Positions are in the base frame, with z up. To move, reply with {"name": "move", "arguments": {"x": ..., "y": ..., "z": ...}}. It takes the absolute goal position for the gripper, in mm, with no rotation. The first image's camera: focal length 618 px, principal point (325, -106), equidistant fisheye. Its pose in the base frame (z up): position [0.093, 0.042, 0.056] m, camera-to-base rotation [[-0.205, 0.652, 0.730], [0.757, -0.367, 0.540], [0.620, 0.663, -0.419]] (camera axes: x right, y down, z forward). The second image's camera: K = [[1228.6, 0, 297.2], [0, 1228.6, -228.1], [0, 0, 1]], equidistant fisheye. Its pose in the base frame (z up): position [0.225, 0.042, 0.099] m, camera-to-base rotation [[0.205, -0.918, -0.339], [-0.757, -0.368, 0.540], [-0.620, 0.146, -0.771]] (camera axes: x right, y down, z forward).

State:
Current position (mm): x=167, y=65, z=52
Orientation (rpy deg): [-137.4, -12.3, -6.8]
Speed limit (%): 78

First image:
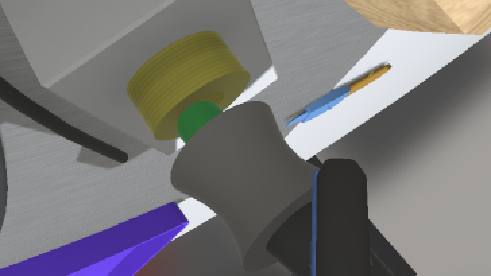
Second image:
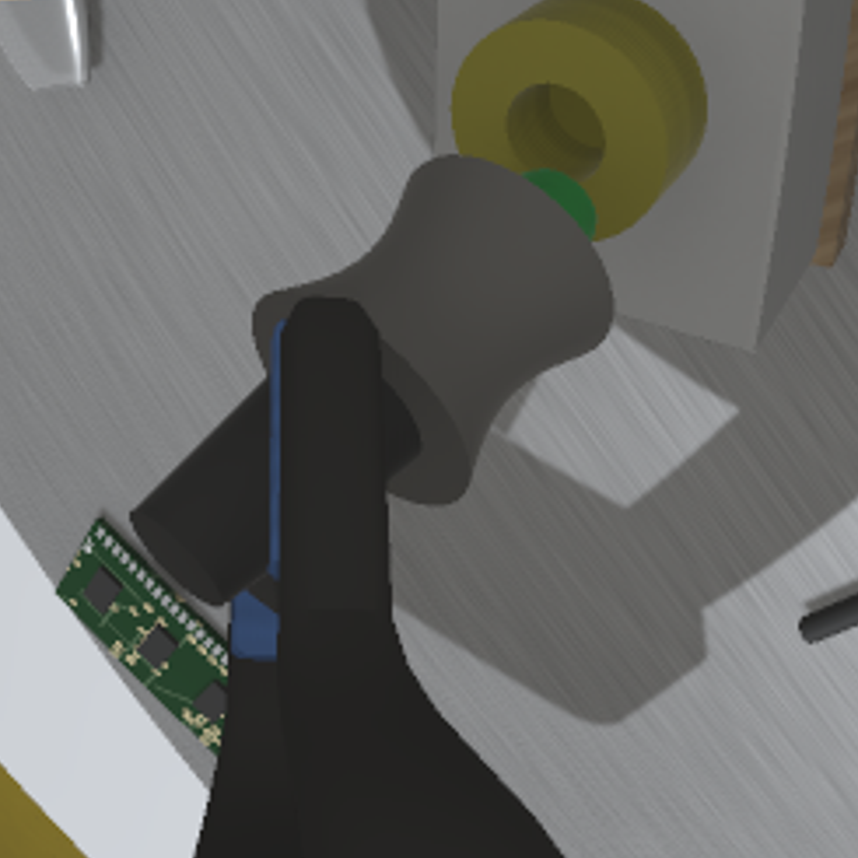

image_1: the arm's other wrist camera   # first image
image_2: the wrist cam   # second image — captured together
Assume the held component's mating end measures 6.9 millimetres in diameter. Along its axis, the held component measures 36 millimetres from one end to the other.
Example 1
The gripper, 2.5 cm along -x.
{"name": "move", "arguments": {"x": 142, "y": 65, "z": 52}}
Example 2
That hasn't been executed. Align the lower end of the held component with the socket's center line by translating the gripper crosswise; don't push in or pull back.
{"name": "move", "arguments": {"x": 171, "y": 68, "z": 52}}
